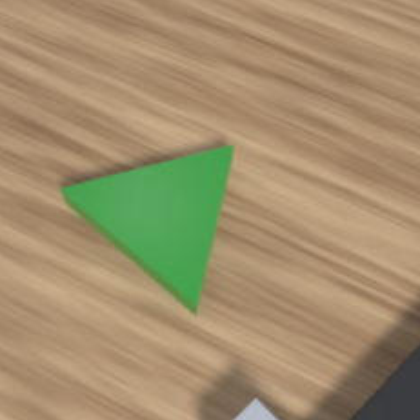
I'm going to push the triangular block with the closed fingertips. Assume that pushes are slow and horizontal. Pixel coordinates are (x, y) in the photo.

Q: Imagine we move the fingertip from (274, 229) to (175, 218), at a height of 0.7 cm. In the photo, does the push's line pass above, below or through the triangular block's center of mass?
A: Through it

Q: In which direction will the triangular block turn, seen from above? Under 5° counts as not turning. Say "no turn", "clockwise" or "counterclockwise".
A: no turn
